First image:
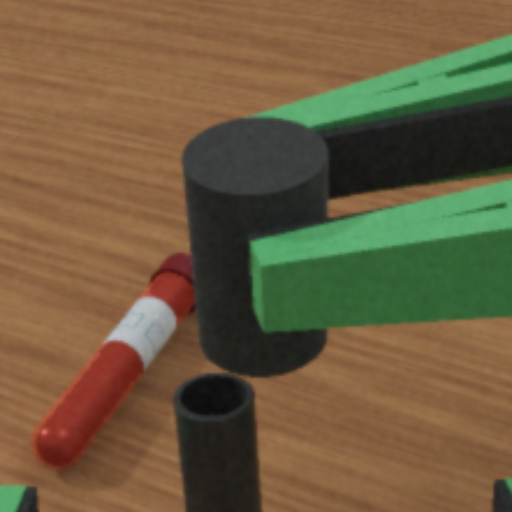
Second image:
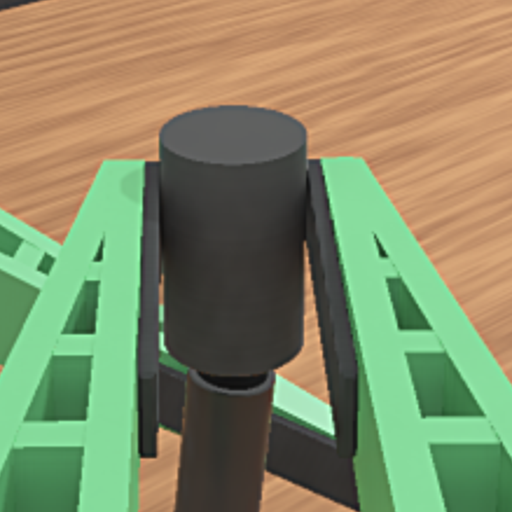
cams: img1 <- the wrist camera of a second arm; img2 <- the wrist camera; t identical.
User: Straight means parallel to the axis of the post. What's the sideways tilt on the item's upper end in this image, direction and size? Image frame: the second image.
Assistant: Left, 5°

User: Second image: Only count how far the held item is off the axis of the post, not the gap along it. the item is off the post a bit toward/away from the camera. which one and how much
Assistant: toward, 6 mm

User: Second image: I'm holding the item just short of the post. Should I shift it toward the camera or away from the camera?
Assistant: I should shift it away from the camera.

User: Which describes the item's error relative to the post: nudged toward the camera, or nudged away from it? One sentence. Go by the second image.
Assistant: It's nudged toward the camera.
